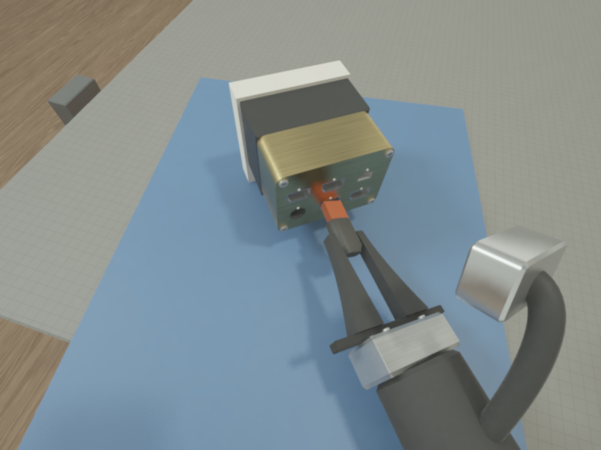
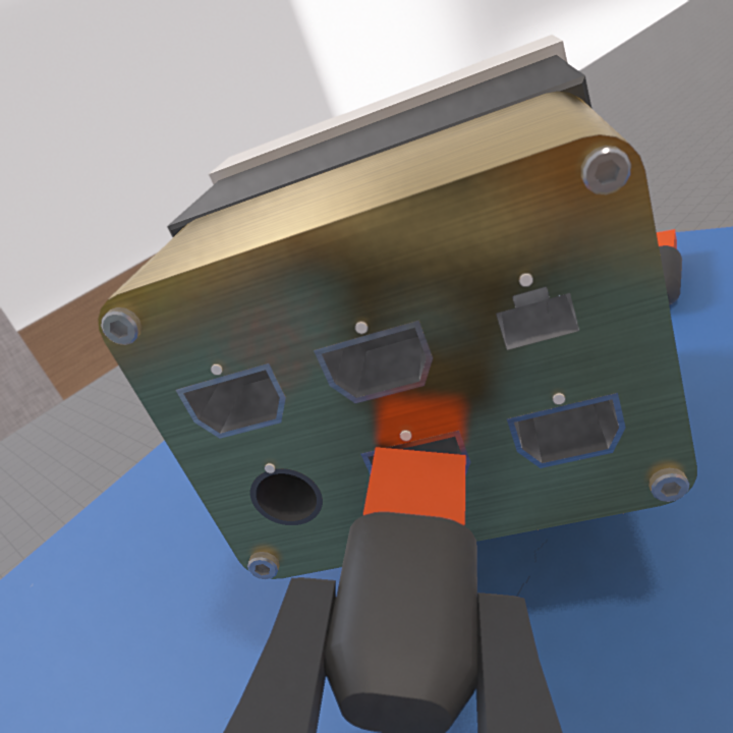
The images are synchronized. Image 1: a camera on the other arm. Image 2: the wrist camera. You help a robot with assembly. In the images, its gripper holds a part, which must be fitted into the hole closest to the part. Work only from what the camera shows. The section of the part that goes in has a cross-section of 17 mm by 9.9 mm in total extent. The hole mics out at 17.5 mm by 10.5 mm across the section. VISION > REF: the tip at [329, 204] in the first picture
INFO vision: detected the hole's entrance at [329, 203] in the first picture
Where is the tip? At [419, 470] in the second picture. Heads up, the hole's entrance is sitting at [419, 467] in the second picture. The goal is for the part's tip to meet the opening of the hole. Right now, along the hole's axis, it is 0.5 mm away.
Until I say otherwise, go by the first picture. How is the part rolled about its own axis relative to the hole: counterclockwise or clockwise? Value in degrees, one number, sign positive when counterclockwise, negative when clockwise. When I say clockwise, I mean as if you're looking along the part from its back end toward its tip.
-21.3
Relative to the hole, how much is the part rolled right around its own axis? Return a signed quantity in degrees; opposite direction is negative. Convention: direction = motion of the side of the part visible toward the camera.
+21.3
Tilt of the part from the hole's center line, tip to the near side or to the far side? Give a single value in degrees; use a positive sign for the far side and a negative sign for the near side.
-1.3
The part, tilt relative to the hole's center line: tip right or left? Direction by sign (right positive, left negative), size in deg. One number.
+3.1
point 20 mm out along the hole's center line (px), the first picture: [339, 222]
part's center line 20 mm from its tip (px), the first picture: [338, 224]
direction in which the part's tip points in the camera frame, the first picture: [-0.33, -0.83, 0.45]
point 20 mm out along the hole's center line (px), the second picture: [415, 542]
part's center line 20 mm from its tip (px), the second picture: [411, 549]
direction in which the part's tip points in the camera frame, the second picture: [0.13, -0.54, 0.83]
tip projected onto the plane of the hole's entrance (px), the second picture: [419, 468]
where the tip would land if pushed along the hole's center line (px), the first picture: [329, 203]
